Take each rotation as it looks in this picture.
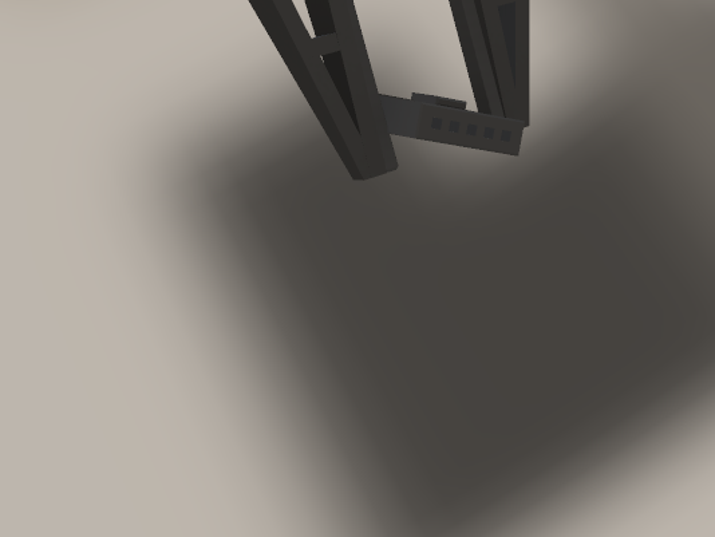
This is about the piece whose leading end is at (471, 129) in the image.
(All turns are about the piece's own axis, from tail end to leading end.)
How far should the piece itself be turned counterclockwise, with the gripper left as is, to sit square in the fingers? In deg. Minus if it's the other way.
25
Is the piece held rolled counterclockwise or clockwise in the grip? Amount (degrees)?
clockwise, 25 degrees
